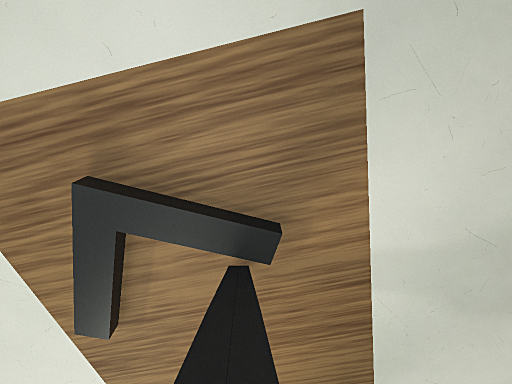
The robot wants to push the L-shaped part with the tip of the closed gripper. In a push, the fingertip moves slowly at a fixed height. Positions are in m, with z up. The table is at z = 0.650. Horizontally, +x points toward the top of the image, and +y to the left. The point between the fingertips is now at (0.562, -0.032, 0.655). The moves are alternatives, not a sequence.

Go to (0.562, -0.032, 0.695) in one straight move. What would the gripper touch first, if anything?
Nothing

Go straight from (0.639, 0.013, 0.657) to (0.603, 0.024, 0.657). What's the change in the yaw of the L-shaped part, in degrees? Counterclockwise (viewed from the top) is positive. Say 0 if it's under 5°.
0

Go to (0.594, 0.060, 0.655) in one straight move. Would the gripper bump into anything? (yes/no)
yes
